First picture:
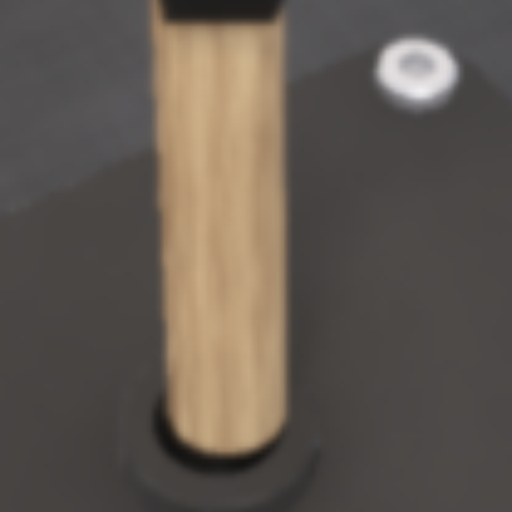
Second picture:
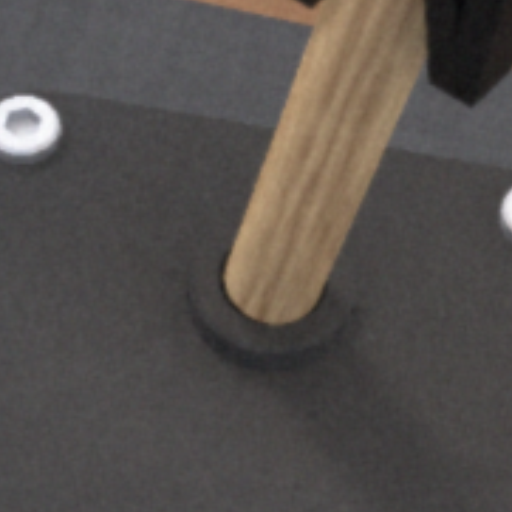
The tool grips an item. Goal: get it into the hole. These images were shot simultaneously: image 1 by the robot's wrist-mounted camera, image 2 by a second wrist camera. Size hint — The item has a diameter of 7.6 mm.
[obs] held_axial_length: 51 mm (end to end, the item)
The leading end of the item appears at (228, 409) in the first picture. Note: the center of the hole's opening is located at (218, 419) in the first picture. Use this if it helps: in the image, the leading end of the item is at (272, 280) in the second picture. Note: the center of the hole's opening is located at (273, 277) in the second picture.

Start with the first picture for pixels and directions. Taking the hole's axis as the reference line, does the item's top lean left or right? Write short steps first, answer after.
Tip at (228, 409)
20 mm back along its center line: (222, 174)
If it were straight, that would be at (230, 205)
The difference has a component of 8.8 px left
At about 16.49 px/mm, that's 8.8 / 16.49 = 0.5 mm
Its top leans asin(0.5 / 20) = 1° that way, so its tip points right
Final answer: Left
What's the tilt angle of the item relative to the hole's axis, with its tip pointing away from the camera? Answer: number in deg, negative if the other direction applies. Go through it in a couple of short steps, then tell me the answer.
If it were straight, the item would be seen about 37° from end-on
It's seen about 44° from end-on
Its top leans 44 - 37 = 7° away from the camera, so its tip points towards the camera
Final answer: -7
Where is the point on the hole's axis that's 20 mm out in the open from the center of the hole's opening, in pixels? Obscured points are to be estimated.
(220, 217)
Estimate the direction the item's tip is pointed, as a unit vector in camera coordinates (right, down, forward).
[0.01, 0.84, 0.54]
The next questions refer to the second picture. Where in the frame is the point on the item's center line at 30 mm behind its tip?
(357, 72)
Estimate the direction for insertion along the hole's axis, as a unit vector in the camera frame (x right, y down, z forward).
[-0.13, 0.64, 0.75]
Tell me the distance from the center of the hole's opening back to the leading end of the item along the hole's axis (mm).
0.7 mm
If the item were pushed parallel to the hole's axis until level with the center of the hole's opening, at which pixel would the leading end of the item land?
(272, 284)
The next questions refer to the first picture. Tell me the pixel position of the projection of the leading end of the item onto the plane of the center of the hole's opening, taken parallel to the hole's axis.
(228, 415)
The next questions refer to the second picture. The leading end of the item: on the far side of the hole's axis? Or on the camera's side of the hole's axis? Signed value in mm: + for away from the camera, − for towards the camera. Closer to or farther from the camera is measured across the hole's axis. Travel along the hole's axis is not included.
-0.7
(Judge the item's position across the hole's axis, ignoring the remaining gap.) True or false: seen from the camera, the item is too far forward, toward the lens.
True
